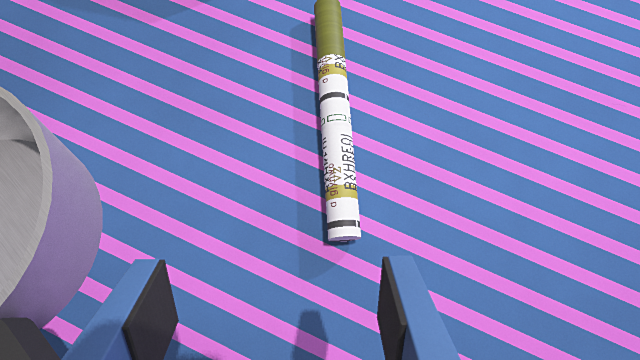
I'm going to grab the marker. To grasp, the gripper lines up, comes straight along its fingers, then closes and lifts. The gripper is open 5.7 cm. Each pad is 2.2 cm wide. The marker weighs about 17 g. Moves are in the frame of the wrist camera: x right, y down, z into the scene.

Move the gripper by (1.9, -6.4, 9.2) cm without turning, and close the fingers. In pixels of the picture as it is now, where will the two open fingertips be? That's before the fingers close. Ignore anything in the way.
(278, 115) and (388, 114)

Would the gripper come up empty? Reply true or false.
false
